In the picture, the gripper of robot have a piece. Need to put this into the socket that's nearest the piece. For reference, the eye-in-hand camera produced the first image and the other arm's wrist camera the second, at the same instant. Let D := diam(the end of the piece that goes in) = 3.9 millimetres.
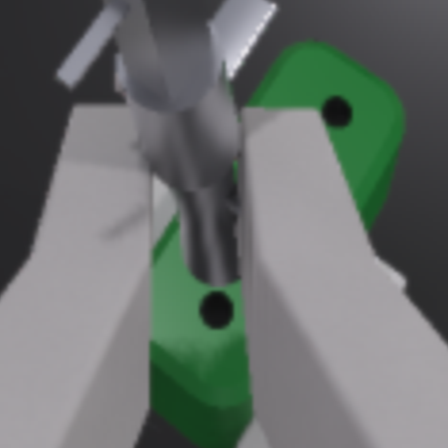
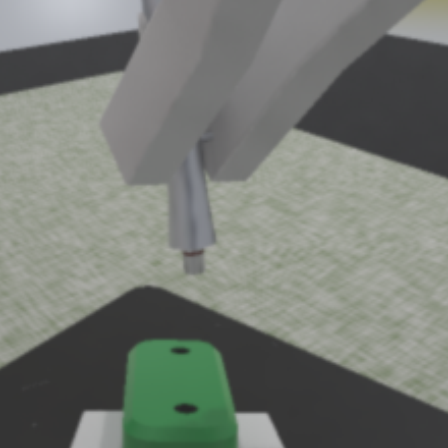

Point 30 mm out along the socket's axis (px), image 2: (188, 239)

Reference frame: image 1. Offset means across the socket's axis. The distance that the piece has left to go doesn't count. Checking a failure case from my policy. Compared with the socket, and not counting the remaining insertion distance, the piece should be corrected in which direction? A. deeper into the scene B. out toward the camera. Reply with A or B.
A

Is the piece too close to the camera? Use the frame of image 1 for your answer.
Yes.
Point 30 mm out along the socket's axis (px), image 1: (220, 228)
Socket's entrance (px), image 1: (216, 309)
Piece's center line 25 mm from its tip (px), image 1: (200, 173)
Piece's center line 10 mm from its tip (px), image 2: (189, 215)

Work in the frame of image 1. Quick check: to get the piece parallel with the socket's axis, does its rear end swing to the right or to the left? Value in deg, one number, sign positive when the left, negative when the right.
-7

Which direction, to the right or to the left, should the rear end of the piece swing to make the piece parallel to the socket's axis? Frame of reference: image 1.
Right
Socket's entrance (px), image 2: (186, 408)

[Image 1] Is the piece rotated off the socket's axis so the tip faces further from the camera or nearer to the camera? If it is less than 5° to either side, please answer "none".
none

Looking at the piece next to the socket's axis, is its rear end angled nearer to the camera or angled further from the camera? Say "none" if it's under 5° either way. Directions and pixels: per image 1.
none
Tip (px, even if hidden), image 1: (223, 260)
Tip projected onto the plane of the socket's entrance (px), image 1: (219, 324)
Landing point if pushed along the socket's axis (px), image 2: (193, 411)
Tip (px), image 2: (195, 271)
